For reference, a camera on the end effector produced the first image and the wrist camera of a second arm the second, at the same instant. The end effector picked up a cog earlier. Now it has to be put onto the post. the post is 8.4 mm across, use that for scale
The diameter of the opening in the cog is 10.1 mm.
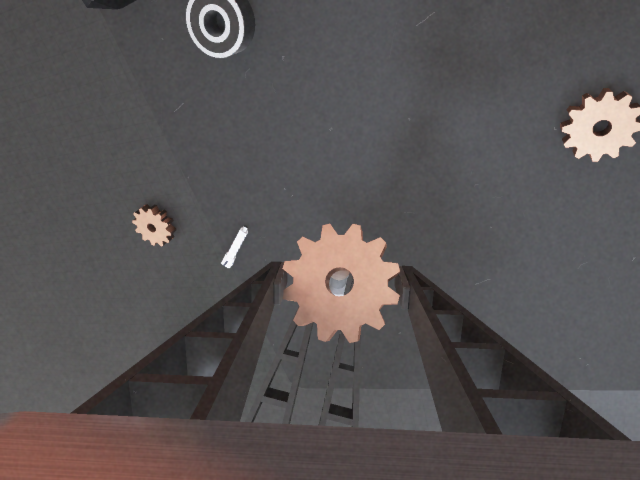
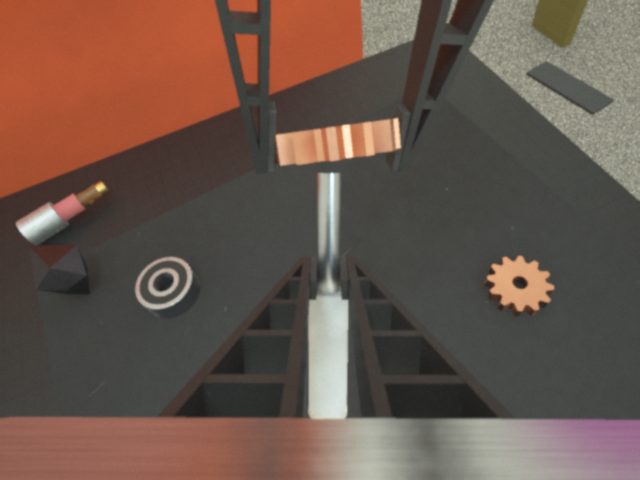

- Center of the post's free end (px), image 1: (339, 269)
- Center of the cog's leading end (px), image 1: (342, 283)
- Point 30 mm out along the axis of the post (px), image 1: (340, 258)
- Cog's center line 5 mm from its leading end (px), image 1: (340, 282)
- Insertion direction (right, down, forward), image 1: [0.03, 0.18, 0.98]
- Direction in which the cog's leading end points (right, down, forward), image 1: [0.17, 0.18, 0.97]
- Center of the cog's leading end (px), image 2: (336, 155)
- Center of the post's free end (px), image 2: (328, 172)
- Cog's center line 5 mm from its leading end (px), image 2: (335, 140)
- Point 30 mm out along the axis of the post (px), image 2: (329, 82)
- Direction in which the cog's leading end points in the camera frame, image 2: [0.13, 0.96, 0.24]
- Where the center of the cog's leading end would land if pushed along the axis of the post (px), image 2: (336, 173)
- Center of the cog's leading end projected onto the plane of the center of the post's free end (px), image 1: (342, 285)
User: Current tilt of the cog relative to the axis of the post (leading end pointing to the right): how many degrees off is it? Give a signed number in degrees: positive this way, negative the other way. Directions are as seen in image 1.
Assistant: 7.8
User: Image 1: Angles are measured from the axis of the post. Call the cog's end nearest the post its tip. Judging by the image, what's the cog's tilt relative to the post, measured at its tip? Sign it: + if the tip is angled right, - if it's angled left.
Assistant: 7.8°
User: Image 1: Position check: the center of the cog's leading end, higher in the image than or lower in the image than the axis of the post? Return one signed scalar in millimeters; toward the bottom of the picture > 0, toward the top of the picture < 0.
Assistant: 6
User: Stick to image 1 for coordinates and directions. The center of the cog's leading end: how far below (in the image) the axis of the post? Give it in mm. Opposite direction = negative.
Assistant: 6
